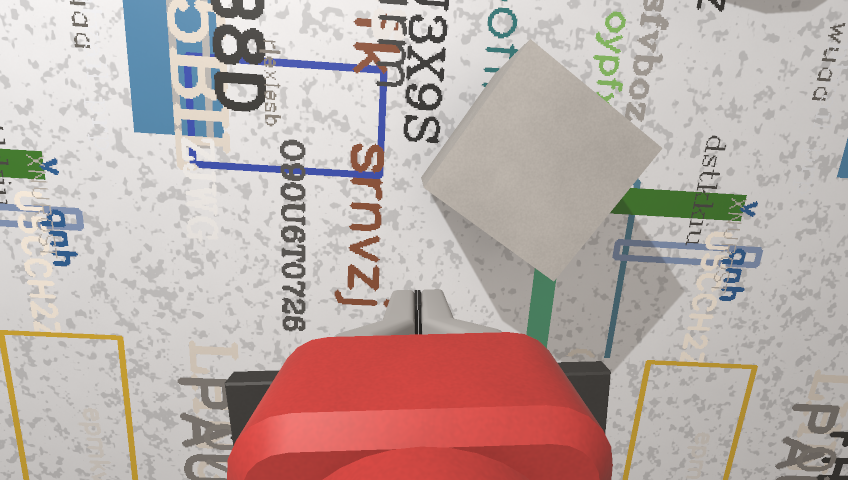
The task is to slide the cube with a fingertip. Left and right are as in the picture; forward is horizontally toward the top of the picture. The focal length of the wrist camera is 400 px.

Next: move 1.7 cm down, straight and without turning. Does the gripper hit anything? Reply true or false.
false

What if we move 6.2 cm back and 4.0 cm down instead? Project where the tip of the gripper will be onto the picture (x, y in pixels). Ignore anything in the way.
(417, 395)
